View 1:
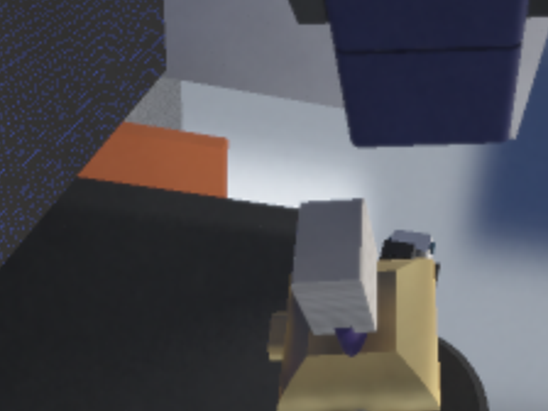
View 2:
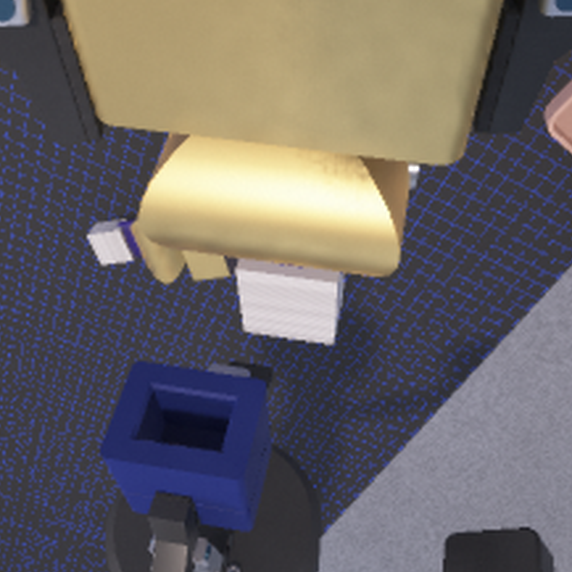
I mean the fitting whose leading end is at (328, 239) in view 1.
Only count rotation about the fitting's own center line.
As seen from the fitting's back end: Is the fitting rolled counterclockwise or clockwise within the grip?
Clockwise
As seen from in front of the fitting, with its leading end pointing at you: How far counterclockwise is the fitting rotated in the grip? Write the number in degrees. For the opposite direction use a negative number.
12
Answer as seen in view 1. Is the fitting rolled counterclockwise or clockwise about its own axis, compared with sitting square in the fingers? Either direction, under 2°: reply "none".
Counterclockwise
